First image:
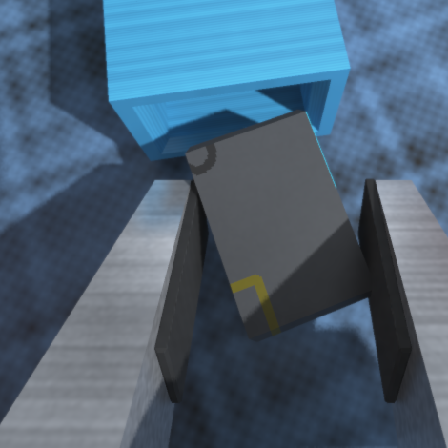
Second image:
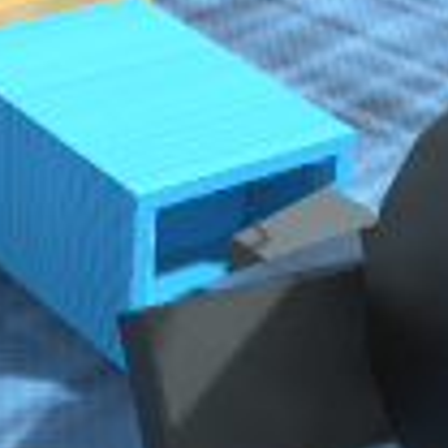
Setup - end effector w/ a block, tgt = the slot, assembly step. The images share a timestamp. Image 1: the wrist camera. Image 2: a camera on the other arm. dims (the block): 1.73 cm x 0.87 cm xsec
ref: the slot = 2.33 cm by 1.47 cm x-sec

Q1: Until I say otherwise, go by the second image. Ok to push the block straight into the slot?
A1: Not yet. Tilt the block's rear end 14 degrees closer to the camera, pivoting on its tip. Shift the block 3.3 mm down in the image. Then push it straight in.
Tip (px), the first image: (245, 134)
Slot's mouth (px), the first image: (237, 120)
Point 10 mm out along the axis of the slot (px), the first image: (246, 182)
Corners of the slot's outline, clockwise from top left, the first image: (150, 111), (316, 87), (308, 128), (170, 148)
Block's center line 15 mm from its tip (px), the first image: (281, 233)
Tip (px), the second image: (270, 236)
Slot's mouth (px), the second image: (241, 251)
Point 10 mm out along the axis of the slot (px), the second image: (294, 290)
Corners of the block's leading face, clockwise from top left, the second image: (231, 236), (319, 188), (307, 237), (221, 285)
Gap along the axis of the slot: 3.9 mm
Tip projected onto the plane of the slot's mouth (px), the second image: (249, 222)
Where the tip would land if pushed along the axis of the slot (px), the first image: (241, 109)

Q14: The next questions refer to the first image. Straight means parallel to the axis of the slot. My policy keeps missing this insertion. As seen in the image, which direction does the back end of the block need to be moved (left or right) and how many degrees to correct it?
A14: Left, 11 degrees

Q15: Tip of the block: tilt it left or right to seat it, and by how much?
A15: Right by 11°
